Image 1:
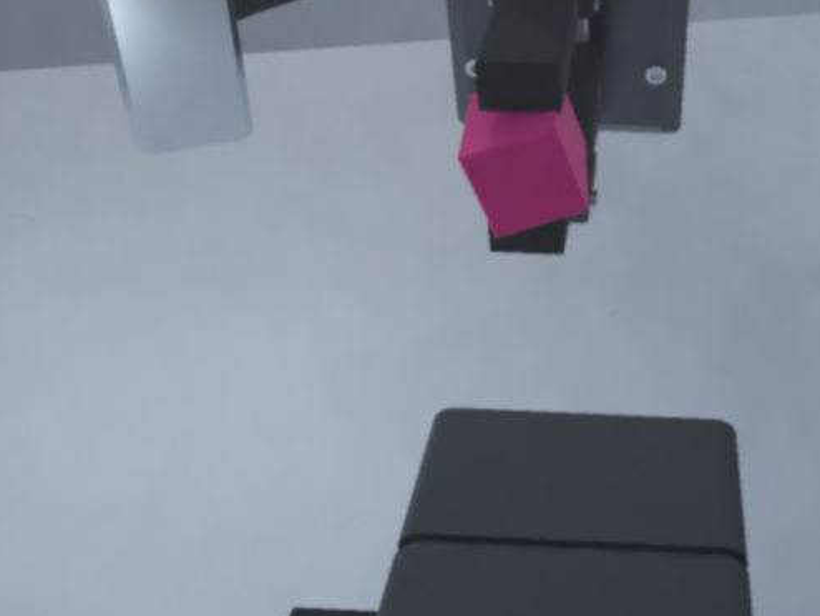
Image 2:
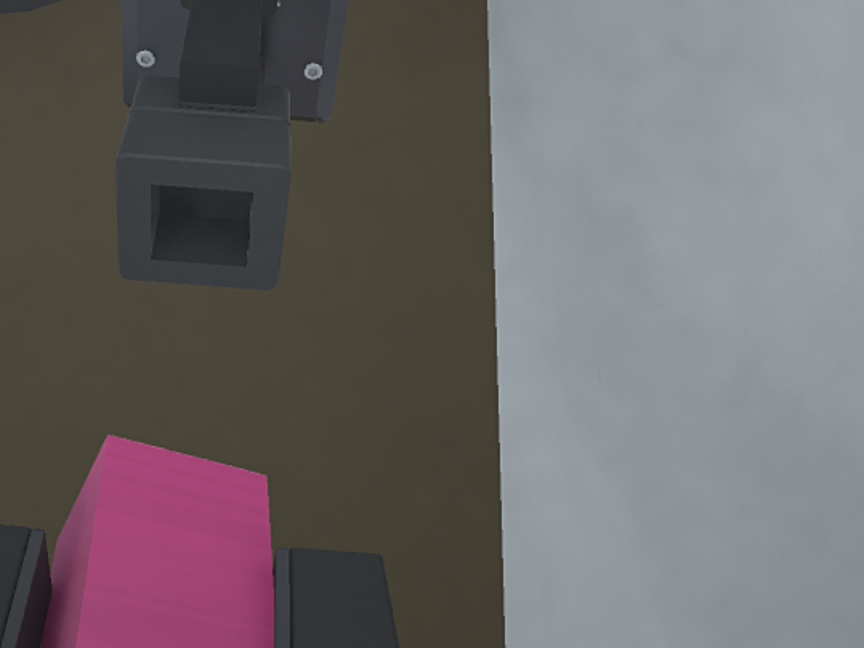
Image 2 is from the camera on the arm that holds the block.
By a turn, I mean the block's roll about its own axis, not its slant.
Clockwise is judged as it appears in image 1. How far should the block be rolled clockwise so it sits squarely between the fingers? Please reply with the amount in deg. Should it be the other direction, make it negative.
19

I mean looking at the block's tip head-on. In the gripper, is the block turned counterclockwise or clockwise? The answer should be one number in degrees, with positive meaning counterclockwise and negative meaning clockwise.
19

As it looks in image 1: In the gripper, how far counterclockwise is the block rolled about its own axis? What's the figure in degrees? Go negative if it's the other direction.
19
